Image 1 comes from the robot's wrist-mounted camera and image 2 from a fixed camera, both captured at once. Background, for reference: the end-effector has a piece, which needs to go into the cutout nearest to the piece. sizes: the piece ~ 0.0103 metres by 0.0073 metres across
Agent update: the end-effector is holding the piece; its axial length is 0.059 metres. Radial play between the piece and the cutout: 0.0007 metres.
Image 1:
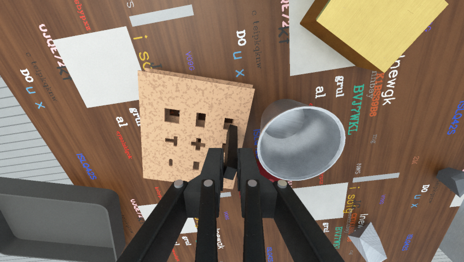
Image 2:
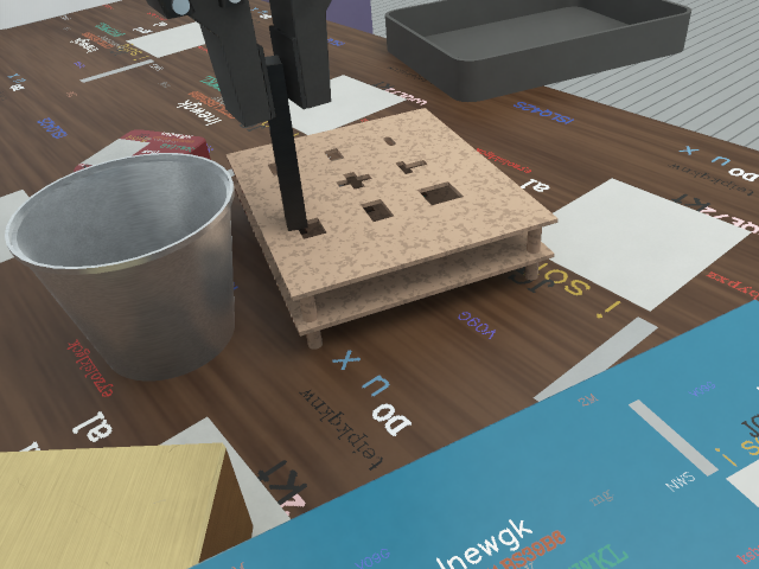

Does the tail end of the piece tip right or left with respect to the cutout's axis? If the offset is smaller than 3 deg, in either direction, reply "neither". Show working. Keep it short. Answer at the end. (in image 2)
Tip at [296, 223]
50 mm back along its center line: [273, 88]
If it were straight, that would be at [272, 91]
The difference has a component of 2.0 px right
At about 3.12 px/mm, that's 2.0 / 3.12 = 0.6 mm
Its tail end leans asin(0.6 / 50) = 1° that way, so its tip points left
=> neither
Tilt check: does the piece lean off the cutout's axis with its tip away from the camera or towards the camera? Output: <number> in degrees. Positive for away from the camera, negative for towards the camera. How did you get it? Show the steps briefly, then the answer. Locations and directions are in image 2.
Tip at [296, 223]
50 mm back along its center line: [273, 88]
If it were straight, that would be at [272, 91]
The difference has a component of 3.4 px away from the camera
At about 1.12 px/mm, that's 3.4 / 1.12 = 3.0 mm
Its tail end leans asin(3.0 / 50) = 3° that way, so its tip points towards the camera
=> -3
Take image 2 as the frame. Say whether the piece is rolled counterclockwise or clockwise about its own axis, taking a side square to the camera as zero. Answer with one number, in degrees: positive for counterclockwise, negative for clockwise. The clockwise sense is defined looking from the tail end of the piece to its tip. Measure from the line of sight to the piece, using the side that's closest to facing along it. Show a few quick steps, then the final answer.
Across its tip, its midline runs from [286, 225] to [306, 221]
Square to the camera, that would run from [286, 225] to [306, 222]
So it's rolled about 2° counterclockwise
=> 2
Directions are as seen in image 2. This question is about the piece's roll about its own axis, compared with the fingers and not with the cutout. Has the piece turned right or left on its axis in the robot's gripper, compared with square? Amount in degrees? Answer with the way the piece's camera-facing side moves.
17 deg left
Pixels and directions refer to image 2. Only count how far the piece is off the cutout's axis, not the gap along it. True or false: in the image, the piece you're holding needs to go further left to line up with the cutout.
False
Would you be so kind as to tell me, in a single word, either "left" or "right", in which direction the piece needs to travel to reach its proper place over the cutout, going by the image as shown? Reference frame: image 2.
right
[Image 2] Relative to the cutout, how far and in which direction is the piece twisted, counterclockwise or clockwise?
It's twisted 8° clockwise.
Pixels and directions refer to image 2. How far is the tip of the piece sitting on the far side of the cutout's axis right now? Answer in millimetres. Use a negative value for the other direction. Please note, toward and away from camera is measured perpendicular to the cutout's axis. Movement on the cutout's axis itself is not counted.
3.9
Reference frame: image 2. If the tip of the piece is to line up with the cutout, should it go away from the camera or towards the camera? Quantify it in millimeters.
3.9 mm towards
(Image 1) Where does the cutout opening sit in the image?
[228, 124]
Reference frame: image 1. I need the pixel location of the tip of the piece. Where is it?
[232, 129]
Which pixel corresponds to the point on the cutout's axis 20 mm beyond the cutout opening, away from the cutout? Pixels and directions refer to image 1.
[228, 134]
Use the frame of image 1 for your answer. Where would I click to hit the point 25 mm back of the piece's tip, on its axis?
[231, 144]
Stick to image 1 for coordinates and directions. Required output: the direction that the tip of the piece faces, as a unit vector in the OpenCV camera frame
[0.04, -0.48, 0.88]
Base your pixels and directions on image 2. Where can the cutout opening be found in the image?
[310, 228]
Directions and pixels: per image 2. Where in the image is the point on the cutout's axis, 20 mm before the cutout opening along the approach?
[302, 179]
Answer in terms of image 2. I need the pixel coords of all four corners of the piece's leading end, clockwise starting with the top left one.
[285, 218], [304, 215], [308, 228], [288, 231]
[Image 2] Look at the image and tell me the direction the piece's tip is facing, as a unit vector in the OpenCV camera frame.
[0.08, 0.83, 0.56]
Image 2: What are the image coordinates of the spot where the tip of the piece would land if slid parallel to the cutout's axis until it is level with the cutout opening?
[296, 224]
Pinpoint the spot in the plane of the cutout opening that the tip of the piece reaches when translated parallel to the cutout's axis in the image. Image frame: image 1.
[232, 129]
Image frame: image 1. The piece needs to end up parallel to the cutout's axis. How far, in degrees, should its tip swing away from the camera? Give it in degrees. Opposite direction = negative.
3
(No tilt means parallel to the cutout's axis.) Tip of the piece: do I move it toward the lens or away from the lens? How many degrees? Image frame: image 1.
Away from the lens, 3°
